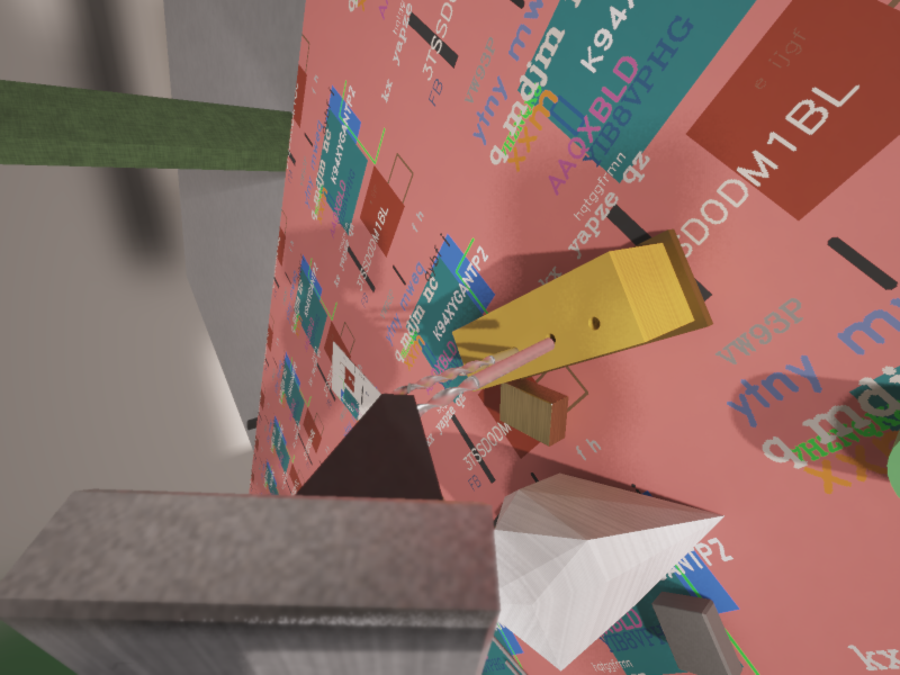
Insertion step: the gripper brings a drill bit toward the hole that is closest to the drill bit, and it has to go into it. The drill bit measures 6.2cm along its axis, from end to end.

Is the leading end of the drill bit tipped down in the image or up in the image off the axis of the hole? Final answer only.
up
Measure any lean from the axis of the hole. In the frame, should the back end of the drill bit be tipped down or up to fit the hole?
up
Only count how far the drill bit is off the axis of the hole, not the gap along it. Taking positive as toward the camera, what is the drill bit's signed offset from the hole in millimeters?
-2.6 mm
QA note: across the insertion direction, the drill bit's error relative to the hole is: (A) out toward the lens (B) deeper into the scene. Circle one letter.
B
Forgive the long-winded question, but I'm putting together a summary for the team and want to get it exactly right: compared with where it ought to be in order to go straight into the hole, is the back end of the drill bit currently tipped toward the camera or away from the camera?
Away
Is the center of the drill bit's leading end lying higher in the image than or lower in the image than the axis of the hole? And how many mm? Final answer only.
lower, 1.3 mm
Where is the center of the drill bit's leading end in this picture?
(550, 343)
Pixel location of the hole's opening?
(594, 323)
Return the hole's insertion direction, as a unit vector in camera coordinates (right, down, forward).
[0.77, -0.21, 0.60]
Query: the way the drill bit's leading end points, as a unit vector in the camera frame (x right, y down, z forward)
[0.78, -0.33, 0.52]
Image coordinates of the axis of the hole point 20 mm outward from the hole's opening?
(552, 337)
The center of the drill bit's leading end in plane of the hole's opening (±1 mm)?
no
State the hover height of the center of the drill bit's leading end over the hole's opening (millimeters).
18.6 mm
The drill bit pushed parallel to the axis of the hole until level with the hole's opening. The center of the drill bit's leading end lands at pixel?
(588, 330)
